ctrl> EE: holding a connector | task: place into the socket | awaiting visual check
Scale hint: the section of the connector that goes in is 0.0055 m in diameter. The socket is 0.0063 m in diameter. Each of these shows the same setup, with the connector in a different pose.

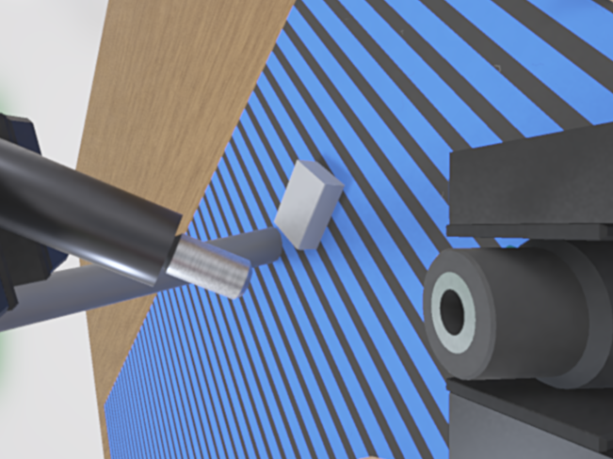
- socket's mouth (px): (451, 312)
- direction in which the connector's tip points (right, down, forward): [0.91, 0.38, 0.15]

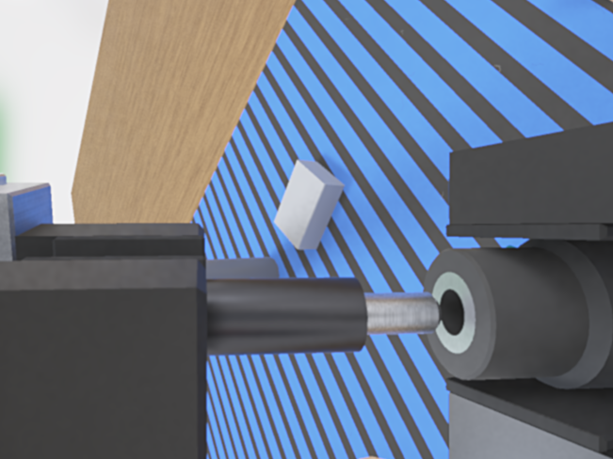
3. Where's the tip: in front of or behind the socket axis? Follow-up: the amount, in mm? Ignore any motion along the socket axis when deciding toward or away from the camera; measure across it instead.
0 mm
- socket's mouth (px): (451, 312)
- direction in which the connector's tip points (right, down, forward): [1.00, 0.00, 0.08]

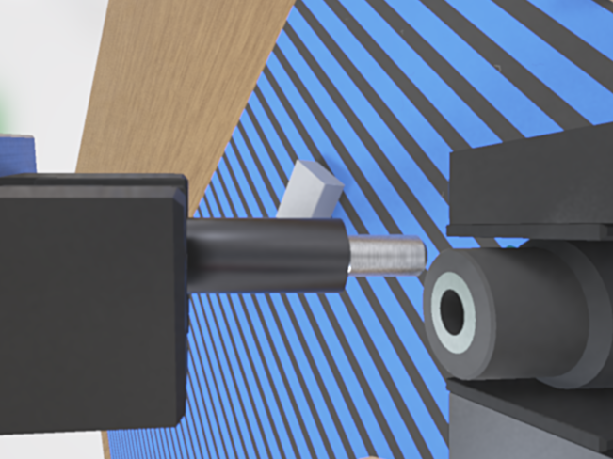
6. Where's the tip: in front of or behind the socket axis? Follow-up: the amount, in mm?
2 mm in front
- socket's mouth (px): (451, 312)
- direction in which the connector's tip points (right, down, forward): [1.00, 0.00, 0.04]

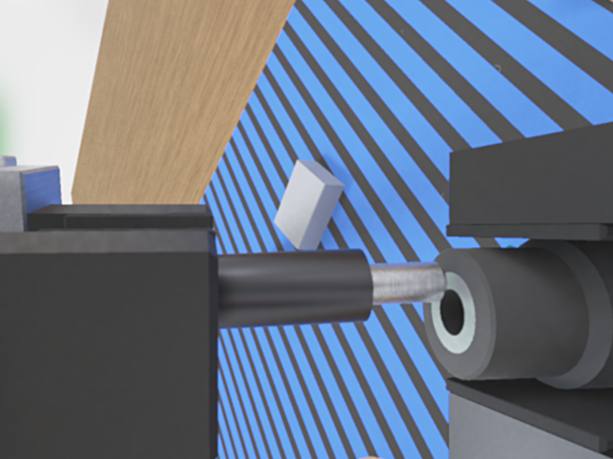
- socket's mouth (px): (451, 312)
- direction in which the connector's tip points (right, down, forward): [1.00, -0.04, 0.05]

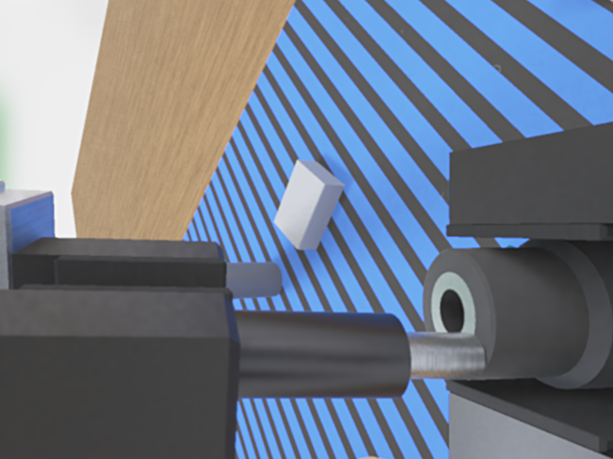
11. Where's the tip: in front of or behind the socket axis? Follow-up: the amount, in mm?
5 mm in front
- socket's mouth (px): (451, 312)
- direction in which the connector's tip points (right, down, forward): [0.99, 0.04, 0.12]

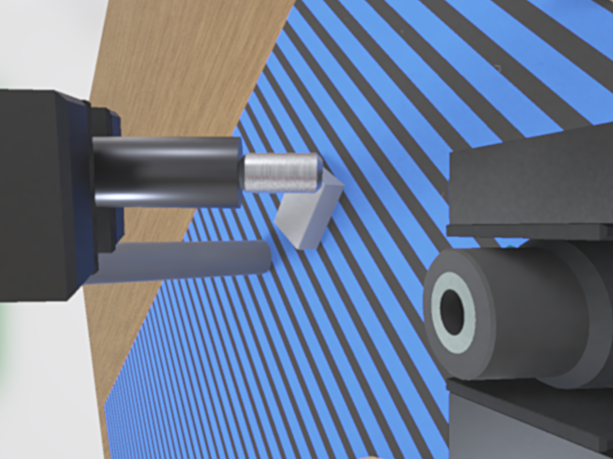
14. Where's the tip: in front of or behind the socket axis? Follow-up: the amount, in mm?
1 mm behind
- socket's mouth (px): (451, 312)
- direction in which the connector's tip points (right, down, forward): [1.00, 0.02, -0.10]

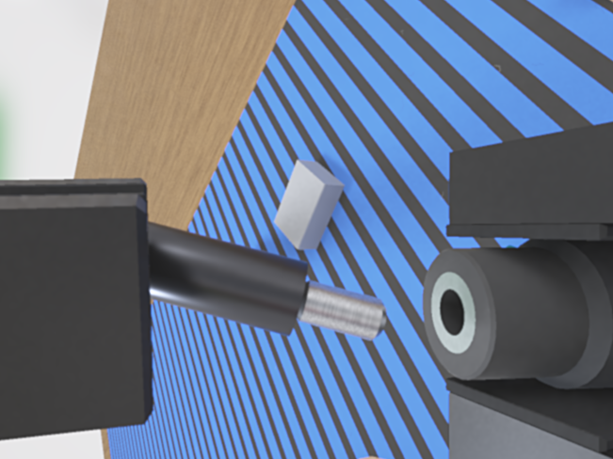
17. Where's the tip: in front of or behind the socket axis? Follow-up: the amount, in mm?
2 mm in front
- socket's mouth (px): (451, 312)
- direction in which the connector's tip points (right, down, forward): [0.97, 0.25, -0.06]
